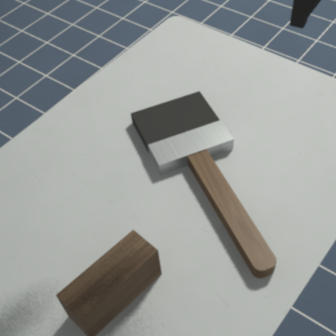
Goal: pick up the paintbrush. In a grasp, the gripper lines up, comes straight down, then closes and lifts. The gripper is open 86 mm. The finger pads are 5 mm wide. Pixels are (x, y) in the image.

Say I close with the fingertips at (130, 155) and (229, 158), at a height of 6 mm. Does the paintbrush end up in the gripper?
Yes
